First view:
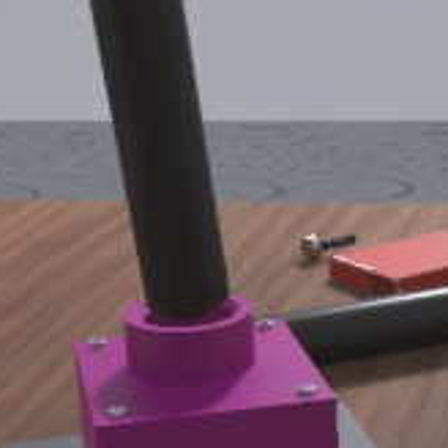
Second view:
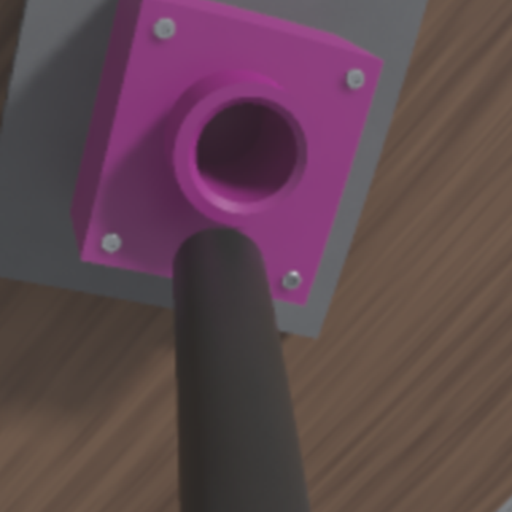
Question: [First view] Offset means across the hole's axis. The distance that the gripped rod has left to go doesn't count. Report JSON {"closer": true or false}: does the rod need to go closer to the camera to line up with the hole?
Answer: {"closer": false}

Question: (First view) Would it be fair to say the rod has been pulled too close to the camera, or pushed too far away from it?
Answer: pulled

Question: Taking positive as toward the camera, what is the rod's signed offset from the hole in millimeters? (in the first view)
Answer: +21.5 mm

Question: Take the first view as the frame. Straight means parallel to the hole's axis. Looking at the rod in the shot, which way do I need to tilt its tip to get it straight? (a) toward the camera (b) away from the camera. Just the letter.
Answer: a

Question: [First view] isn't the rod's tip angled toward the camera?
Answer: no

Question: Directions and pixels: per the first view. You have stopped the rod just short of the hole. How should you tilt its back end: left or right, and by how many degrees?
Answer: Right, 5°

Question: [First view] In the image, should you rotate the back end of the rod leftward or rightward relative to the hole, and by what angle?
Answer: Rightward, 5°
